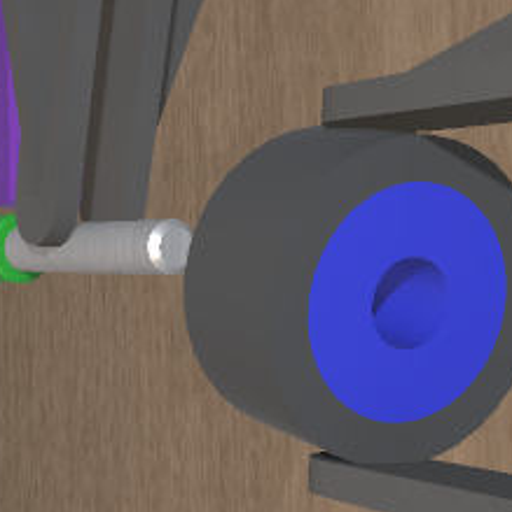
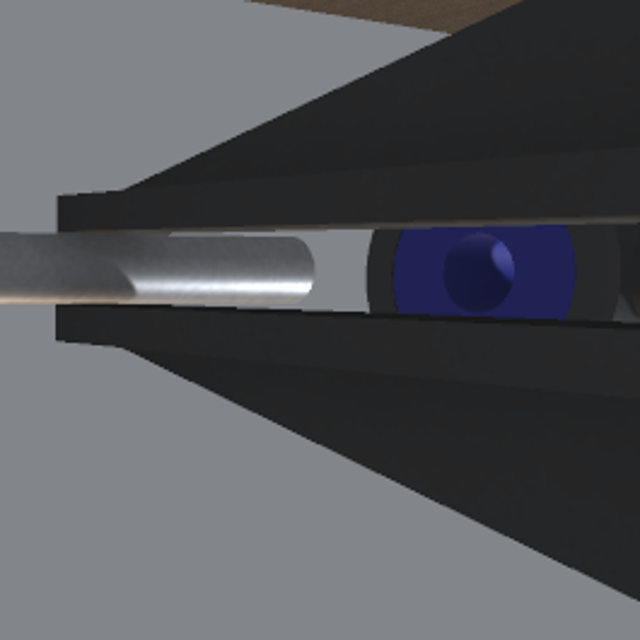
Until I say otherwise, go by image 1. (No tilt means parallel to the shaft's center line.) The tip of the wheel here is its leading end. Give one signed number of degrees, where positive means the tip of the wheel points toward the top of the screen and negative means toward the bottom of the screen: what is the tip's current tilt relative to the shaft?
8
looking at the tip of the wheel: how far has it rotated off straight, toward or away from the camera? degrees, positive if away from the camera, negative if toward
+3°
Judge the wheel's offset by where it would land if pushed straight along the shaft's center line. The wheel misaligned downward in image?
Yes
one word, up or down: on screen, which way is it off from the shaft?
down
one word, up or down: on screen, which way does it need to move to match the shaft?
up
